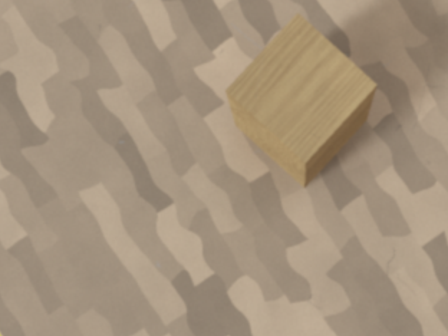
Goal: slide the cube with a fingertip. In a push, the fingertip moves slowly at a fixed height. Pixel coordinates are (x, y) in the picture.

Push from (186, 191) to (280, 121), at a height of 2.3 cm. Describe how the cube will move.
It slides along with almost no turn.
